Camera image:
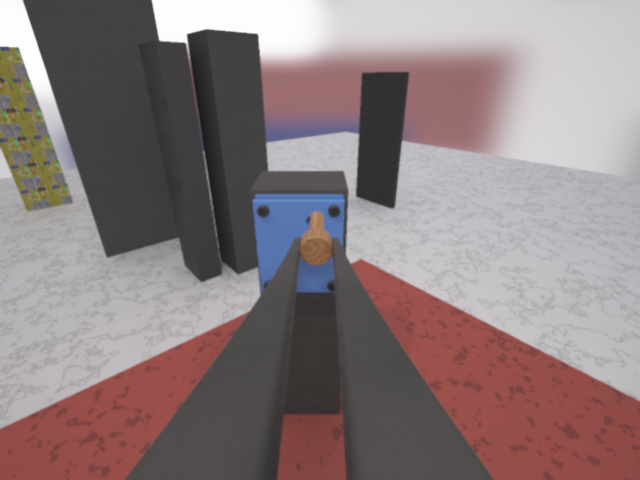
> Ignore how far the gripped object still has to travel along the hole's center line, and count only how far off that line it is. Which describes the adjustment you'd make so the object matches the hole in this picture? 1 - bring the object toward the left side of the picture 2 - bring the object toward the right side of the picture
1

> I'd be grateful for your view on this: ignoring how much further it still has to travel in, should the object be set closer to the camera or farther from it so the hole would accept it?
farther

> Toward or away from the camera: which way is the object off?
Toward the camera
